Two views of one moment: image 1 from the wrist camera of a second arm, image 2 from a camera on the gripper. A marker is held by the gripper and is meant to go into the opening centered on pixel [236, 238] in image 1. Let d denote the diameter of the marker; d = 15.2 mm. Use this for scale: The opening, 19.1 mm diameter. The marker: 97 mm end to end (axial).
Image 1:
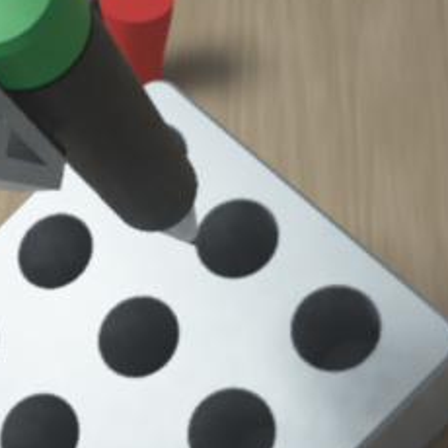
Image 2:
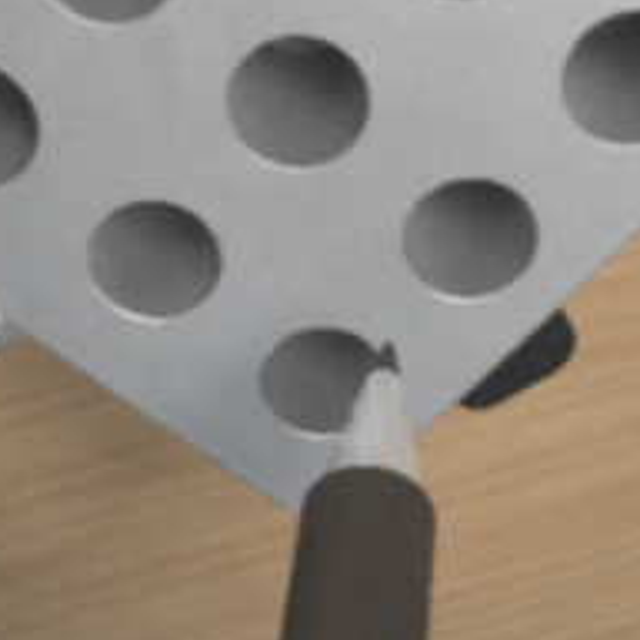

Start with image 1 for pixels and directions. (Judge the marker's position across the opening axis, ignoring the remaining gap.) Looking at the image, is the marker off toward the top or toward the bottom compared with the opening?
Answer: It's off toward the bottom of the image.
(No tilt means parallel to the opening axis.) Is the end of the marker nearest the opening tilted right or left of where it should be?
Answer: left
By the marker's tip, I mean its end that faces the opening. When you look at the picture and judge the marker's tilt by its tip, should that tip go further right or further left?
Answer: The tip should go further right.
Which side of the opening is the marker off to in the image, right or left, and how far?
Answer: Left, 2 mm
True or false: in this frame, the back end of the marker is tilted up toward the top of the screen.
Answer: False
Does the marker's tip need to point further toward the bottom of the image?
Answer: Yes
